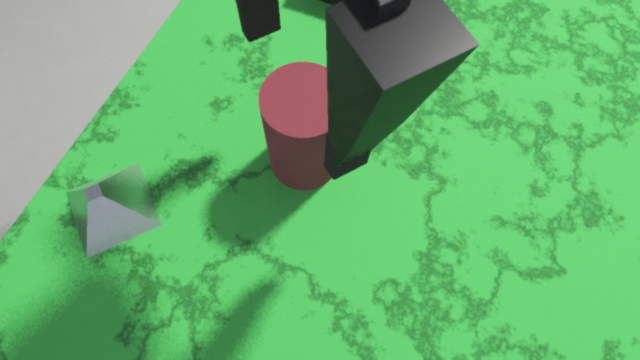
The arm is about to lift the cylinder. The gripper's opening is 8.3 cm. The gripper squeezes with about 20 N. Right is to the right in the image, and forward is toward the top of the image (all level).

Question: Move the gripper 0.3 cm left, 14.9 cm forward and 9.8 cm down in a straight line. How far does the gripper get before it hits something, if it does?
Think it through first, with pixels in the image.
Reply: Path of the gripper's tip: (301, 92) to (302, 8)
Height above the table: 8.7 cm to -1.1 cm
After 2.5 cm, a finger hits the cylinder at (324, 133).
Answer: About 2.5 cm
